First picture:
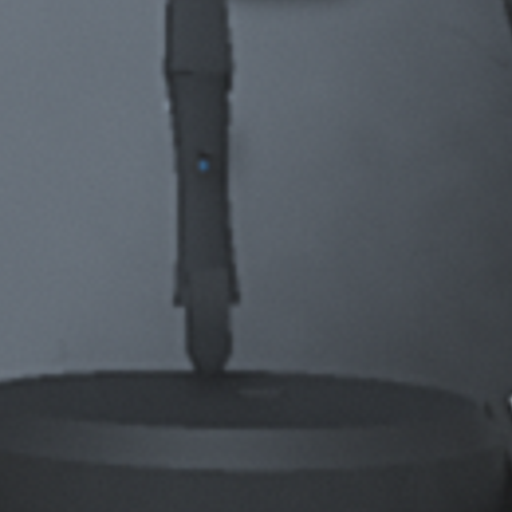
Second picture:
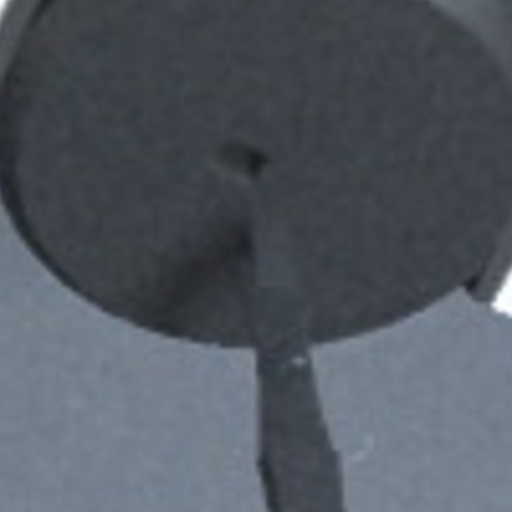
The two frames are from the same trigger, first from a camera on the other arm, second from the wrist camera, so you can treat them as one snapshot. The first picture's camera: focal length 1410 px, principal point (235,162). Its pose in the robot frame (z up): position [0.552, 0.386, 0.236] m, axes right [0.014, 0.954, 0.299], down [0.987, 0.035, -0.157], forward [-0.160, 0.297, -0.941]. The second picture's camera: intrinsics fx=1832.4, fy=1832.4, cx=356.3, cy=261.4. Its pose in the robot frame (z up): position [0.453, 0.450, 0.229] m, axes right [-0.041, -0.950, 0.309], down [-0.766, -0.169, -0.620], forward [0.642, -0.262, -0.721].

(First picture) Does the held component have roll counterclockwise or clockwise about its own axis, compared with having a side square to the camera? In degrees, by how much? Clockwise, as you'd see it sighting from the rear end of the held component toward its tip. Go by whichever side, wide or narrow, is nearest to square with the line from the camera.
Can't tell exactly from this view: somewhere between 4 degrees counterclockwise and 49 degrees counterclockwise. I'd look again from closer, or from another side.
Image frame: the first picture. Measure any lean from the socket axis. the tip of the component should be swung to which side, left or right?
left
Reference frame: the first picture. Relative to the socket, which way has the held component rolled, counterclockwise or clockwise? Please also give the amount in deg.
Hard to tell from this view: somewhere between 1 degree counterclockwise and 33 degrees counterclockwise. I'd look again from closer, or from another side.
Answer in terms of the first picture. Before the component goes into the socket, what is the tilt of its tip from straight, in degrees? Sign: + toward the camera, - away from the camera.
-2°
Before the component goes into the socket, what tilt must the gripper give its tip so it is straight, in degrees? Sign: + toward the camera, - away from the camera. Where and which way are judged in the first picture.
+2°
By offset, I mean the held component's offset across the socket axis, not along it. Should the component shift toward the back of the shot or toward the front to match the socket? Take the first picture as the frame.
Toward the front
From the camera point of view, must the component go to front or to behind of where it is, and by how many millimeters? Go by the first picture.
To front, 3 mm
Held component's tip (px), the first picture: (209,371)
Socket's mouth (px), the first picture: (261,394)
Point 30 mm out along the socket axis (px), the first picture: (268,27)
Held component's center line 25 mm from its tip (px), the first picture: (199,73)
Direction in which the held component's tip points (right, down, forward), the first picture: [0.04, 1.00, -0.02]
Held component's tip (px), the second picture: (262,221)
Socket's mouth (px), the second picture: (239,160)
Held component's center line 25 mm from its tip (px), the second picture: (298,458)
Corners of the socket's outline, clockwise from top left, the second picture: (227,138), (271,158), (251,182), (208,163)
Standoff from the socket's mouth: 1 mm
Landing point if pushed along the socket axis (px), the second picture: (262,209)
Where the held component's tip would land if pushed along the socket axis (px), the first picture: (209,388)
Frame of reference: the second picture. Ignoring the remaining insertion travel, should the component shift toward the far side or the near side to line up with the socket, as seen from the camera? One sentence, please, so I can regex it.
It should shift toward the near side.
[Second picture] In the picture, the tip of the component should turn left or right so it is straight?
right
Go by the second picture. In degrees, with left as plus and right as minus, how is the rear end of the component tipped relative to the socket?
-4°
